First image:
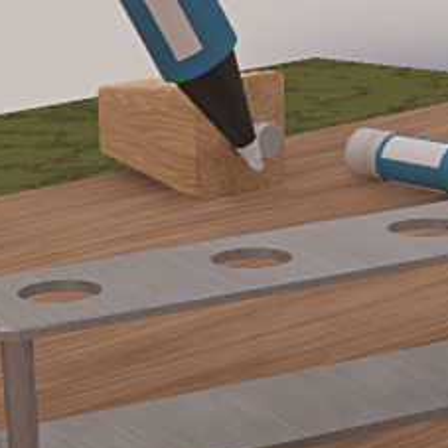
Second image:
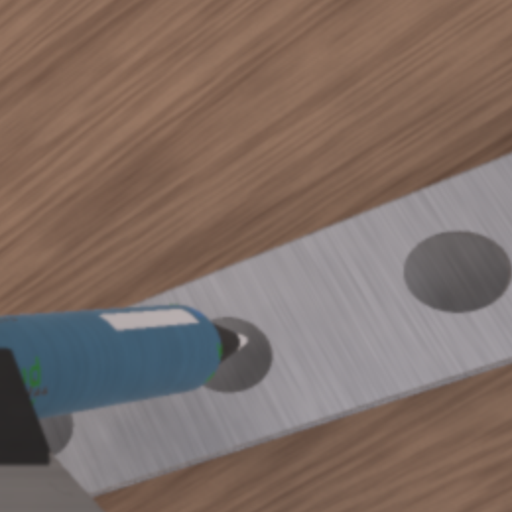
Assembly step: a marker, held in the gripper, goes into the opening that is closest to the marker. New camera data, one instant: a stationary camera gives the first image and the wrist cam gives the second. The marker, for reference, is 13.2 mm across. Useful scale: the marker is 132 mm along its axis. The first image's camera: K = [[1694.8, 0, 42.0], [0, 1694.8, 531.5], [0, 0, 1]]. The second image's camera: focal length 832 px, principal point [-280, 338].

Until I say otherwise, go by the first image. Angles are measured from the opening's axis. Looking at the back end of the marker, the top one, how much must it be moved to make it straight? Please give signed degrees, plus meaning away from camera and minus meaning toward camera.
+16°
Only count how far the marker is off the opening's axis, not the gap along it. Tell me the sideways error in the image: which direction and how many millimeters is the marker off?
Right, 1.4 mm
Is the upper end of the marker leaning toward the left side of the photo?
Yes
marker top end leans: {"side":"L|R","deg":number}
{"side":"L","deg":25}
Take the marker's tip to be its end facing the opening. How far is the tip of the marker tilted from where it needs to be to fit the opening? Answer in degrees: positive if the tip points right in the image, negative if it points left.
+25°
